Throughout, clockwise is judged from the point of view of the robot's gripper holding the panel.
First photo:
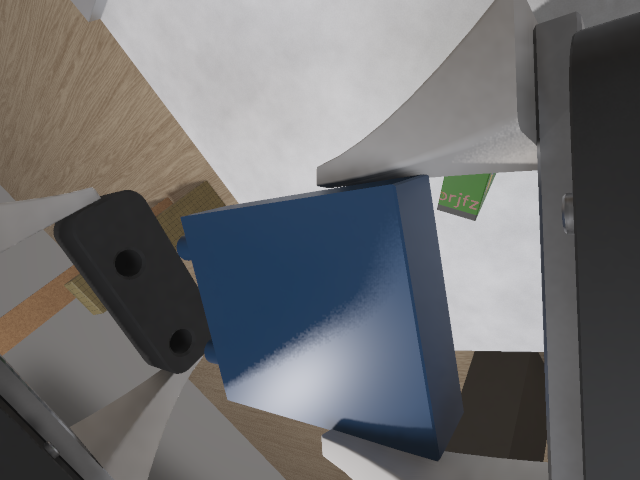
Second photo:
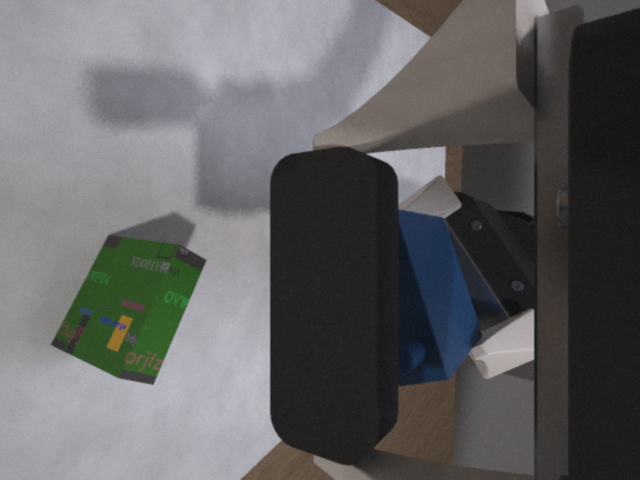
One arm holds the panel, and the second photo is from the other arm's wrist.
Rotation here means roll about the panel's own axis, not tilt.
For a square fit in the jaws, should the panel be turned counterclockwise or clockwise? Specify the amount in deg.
clockwise, 15°

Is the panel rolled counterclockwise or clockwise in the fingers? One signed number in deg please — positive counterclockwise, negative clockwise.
+15
